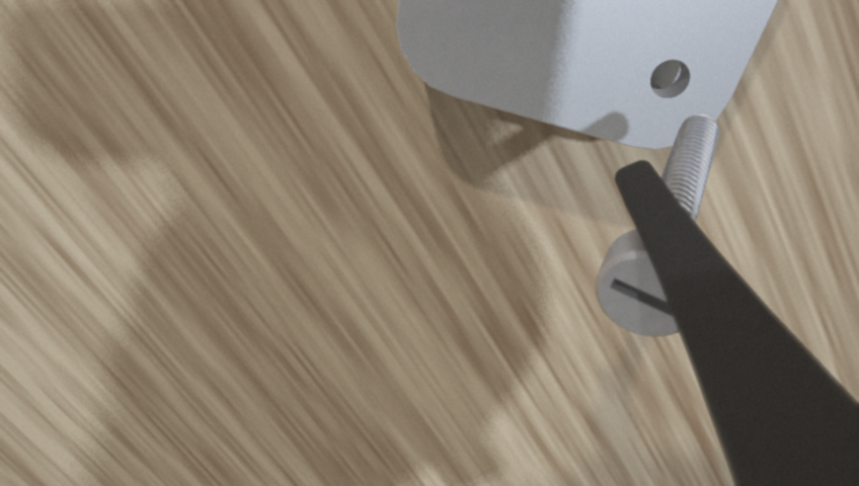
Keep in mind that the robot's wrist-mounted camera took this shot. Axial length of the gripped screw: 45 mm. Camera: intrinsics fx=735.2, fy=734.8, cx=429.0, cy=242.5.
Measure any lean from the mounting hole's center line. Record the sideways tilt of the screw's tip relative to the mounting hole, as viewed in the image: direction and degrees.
Right, 22.3°
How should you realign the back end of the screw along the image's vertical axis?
Tilt it up
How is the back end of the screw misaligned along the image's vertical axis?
Tilted down
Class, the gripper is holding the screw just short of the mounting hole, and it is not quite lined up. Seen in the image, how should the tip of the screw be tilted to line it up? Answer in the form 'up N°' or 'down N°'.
down 6.6°
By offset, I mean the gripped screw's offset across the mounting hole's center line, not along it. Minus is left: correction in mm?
3.0 mm
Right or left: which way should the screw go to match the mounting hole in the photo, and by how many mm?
Right, 3.0 mm
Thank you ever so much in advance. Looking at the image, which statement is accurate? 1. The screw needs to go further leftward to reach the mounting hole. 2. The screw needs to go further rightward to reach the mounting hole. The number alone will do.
2
